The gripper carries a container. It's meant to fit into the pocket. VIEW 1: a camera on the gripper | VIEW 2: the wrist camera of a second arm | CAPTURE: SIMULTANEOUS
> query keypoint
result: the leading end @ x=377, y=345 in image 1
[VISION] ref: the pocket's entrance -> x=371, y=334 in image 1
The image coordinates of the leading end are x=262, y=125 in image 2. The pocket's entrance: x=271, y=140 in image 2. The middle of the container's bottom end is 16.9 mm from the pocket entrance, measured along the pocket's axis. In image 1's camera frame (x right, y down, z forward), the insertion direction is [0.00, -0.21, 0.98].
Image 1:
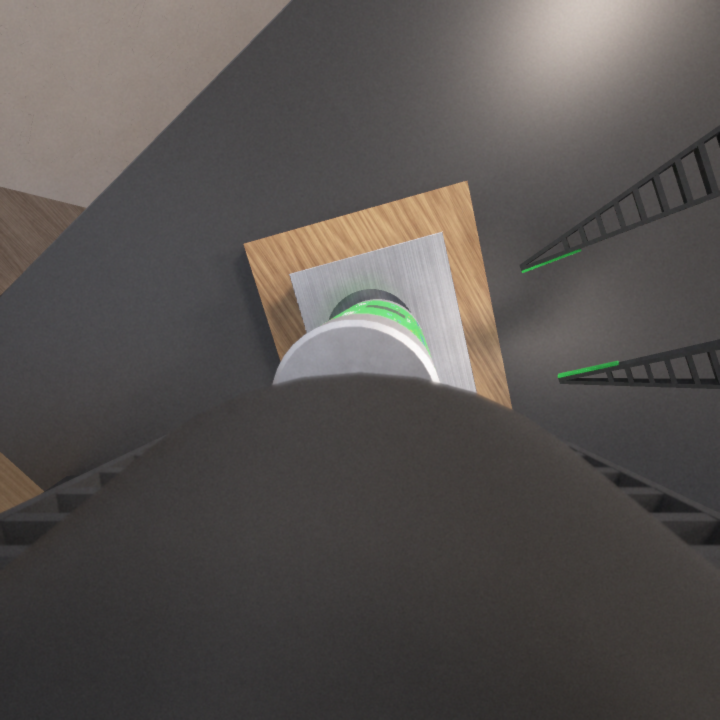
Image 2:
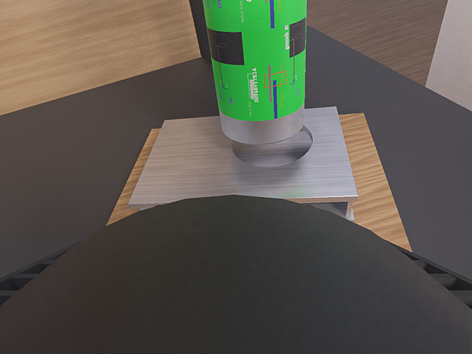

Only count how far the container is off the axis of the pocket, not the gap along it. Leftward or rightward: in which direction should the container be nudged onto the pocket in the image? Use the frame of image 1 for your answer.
Leftward
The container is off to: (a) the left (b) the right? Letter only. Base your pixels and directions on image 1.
b
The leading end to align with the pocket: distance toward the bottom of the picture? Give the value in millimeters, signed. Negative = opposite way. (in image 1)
-5
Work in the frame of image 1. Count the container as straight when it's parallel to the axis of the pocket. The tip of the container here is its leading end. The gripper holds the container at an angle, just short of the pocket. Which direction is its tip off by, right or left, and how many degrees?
Right, 6.1 degrees
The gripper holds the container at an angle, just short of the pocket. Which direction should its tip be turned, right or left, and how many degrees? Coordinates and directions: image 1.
Left, 6.1 degrees
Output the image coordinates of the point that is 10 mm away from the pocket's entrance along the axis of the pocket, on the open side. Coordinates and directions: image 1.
x=371, y=337
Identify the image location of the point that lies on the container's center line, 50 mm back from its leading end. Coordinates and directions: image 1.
x=371, y=361
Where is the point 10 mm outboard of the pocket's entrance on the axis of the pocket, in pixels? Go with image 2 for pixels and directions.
x=270, y=130
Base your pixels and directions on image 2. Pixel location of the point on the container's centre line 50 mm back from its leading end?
x=258, y=57
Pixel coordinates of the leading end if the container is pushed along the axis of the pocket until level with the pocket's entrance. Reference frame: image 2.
x=264, y=143
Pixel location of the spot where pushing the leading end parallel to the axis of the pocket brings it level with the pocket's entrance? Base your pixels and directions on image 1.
x=376, y=341
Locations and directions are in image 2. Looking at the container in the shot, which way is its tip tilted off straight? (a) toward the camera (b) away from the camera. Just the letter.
a
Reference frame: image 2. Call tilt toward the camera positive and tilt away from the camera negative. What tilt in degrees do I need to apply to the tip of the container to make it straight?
-5.7°
